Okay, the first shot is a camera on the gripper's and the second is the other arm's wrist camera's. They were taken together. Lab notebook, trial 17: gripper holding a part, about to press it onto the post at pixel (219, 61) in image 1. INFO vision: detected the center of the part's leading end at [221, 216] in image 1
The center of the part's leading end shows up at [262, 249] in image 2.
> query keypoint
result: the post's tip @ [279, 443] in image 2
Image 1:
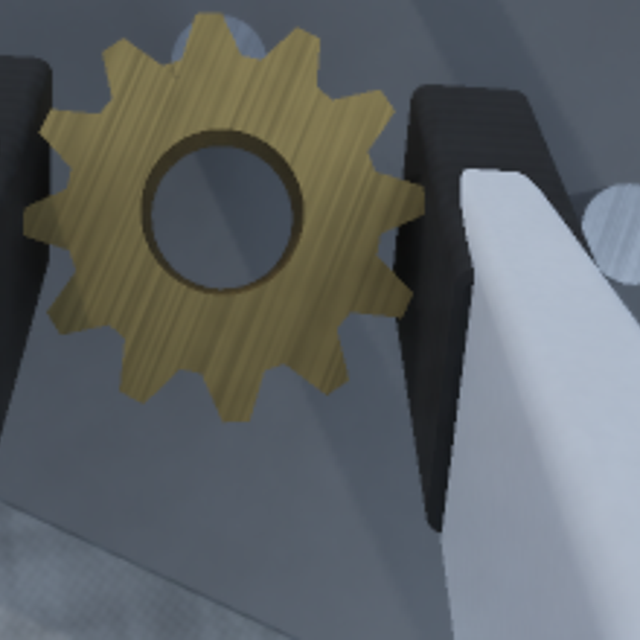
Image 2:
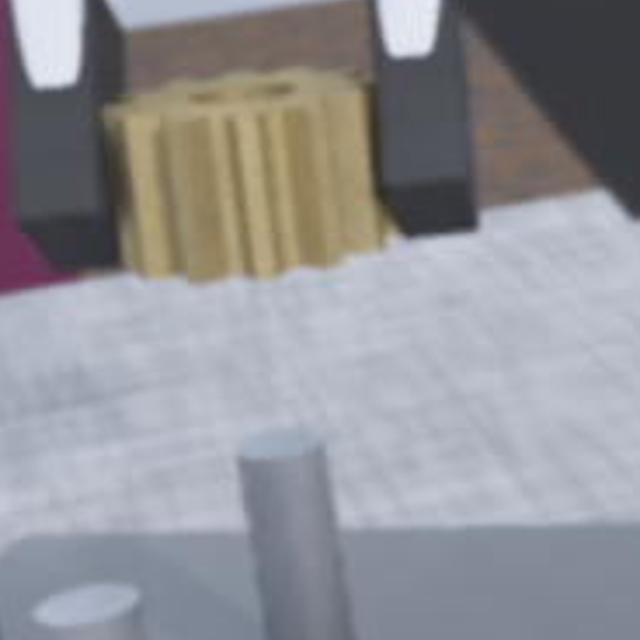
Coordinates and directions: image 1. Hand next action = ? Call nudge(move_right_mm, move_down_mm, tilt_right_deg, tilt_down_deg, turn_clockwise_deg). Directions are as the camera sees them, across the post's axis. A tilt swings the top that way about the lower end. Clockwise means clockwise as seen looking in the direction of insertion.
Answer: nudge(0.5, -15.4, 2, -1, 0)
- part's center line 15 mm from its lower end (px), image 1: [221, 211]
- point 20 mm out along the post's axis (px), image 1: [226, 26]
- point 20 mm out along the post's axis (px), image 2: [249, 259]
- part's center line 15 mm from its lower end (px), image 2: [244, 113]
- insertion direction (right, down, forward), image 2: [0.09, 0.96, 0.26]
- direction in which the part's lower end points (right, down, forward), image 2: [0.06, 0.97, 0.24]
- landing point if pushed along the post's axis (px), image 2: [286, 399]
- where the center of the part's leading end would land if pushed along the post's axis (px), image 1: [216, 223]
